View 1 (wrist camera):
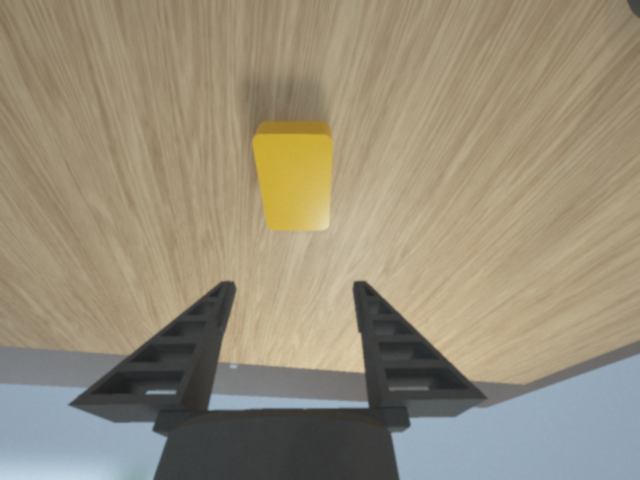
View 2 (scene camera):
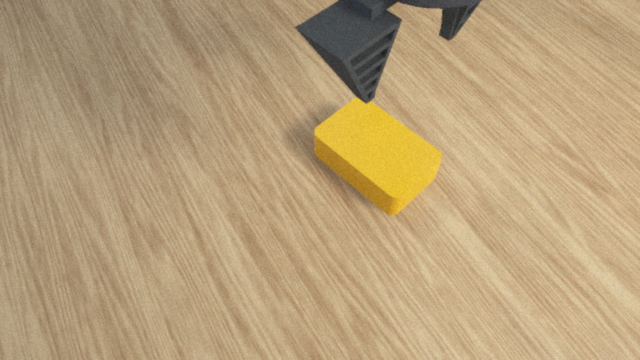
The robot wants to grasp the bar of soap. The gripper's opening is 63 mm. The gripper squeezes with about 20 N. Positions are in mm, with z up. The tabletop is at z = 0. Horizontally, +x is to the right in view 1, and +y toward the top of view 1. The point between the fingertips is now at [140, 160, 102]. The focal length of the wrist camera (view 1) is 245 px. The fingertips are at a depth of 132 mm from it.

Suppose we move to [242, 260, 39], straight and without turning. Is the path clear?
Yes

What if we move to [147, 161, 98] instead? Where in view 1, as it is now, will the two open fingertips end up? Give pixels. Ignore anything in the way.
[249, 278] and [363, 278]

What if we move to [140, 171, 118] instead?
[222, 300] and [358, 299]

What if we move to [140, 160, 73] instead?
[246, 246] and [347, 246]
